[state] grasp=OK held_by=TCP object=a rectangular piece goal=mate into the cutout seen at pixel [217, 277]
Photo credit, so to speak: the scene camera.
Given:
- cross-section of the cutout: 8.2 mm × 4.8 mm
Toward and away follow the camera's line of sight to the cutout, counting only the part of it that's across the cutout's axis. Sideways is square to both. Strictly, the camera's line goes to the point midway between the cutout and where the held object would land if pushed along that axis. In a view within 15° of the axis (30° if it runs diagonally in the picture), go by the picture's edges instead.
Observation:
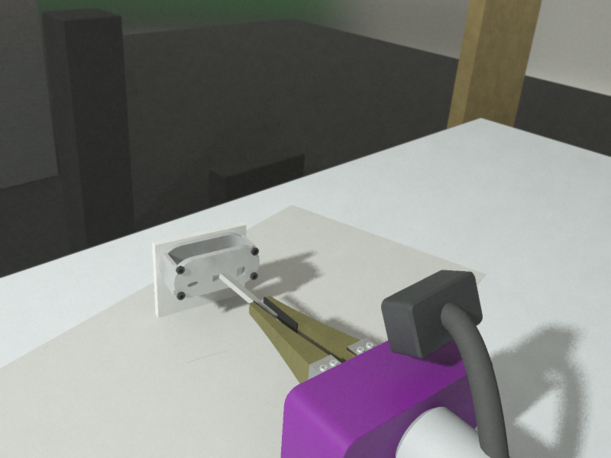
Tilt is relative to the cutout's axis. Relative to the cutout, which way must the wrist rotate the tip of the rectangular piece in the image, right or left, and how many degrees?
Right, 5 degrees
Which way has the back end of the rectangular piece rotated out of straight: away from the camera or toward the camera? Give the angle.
Away from the camera, 3°
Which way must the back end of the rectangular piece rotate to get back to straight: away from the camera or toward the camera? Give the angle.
Toward the camera, 3°
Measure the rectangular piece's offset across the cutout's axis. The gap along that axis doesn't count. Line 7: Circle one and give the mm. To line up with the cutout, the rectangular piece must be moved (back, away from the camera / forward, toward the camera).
Back, away from the camera, 7.3 mm
